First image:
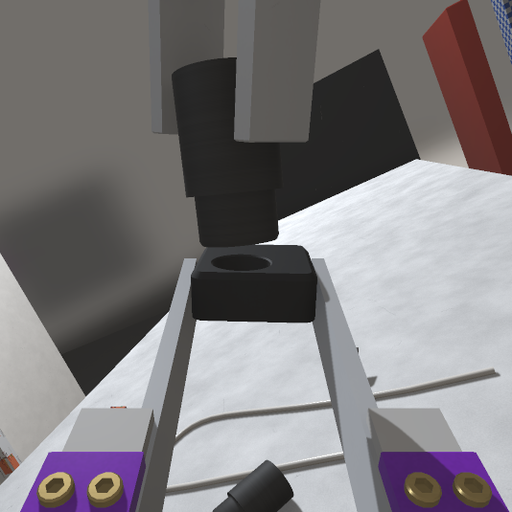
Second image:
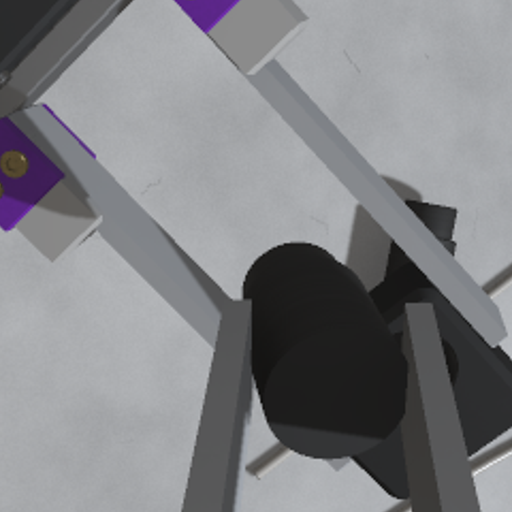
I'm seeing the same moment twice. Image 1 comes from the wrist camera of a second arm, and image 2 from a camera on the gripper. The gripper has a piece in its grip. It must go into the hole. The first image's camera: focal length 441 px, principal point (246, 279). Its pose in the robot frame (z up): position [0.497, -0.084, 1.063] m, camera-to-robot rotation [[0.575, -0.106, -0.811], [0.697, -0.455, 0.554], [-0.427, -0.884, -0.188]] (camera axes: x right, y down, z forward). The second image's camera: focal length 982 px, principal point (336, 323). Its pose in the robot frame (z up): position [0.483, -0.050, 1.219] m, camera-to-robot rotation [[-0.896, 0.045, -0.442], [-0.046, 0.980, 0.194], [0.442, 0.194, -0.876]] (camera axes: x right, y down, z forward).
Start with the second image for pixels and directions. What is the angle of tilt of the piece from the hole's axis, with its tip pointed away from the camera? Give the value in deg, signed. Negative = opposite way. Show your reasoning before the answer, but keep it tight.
If it were straight, the piece would be seen about 25° from end-on
It's seen about 27° from end-on
Its tail end leans 27 - 25 = 2° away from the camera, so its tip points towards the camera
Final answer: -2
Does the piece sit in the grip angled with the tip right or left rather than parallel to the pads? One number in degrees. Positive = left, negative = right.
12
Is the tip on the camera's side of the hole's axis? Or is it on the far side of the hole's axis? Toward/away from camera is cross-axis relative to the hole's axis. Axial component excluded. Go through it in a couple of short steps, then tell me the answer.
The second image: tip at (293, 288), hole at (410, 371)
The first image: tip at (239, 241), hole at (241, 262)
Let g be the gap along the axis, d the offset away from the second image's camera, and s the offset to the right in the second image
s ≈ -20.4 mm
In the second image it looks -20.9 mm out along the axis: 0.51 g + 0.85 d + 0.08 s = -20.9
In the first image it looks 5.1 mm out along the axis: 0.96 g + 0.23 d + 0.15 s = 5.1
Solving: g = 16.3 mm, d = -32.4 mm
Final answer: Camera's side
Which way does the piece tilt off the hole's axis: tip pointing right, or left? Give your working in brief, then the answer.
Tip at (293, 288)
30 mm back along its center line: (326, 366)
If it were straight, that would be at (298, 366)
The difference has a component of 27.3 px right
At about 6.16 px/mm, that's 27.3 / 6.16 = 4.4 mm
Its tail end leans asin(4.4 / 30) = 8° that way, so its tip points left
Final answer: Left
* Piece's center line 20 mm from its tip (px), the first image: (231, 158)
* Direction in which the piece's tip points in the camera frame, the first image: [0.10, 0.98, 0.20]
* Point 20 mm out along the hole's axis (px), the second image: (424, 421)
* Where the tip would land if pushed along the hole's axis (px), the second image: (291, 255)
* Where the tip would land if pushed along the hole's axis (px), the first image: (239, 301)
